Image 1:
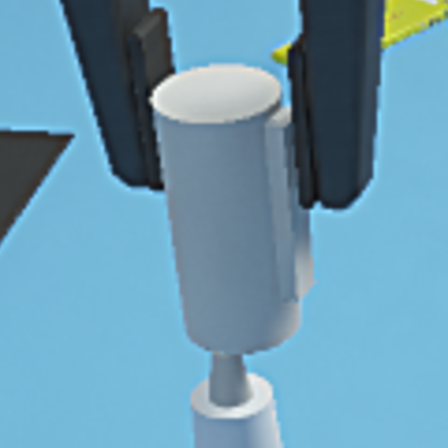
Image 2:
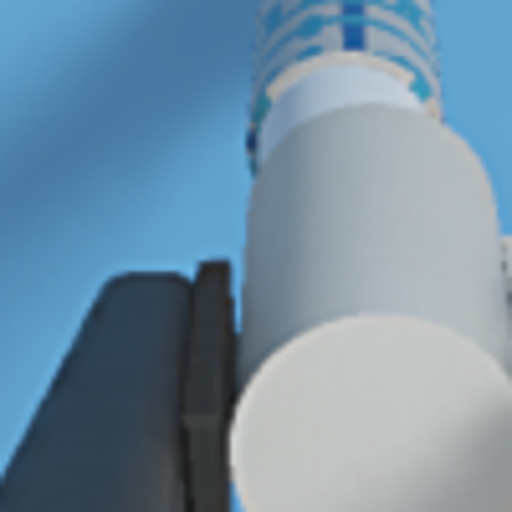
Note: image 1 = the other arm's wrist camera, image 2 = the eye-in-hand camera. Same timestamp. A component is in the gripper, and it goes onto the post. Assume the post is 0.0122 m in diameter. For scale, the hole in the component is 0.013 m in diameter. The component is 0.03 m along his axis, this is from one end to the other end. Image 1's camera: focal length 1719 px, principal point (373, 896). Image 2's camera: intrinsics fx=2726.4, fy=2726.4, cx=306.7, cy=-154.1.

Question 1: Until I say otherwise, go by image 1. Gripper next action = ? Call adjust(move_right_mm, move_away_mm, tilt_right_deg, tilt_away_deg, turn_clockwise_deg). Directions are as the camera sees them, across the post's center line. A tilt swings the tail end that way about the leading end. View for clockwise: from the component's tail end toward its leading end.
adjust(-2.7, -2.2, 0, 0, 0)
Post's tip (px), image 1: (225, 348)
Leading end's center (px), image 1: (243, 324)
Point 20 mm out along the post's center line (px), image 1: (206, 201)
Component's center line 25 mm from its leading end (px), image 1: (221, 134)
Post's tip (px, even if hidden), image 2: (348, 253)
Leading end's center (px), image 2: (371, 218)
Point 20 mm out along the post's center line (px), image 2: (350, 401)
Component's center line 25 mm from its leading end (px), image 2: (379, 407)
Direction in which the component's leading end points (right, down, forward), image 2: [0.01, -0.27, 0.96]
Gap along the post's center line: 2 mm
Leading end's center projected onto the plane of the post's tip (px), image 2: (370, 205)
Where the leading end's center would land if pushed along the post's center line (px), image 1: (244, 337)

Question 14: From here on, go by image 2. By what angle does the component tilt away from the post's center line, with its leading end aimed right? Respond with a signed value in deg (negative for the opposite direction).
0
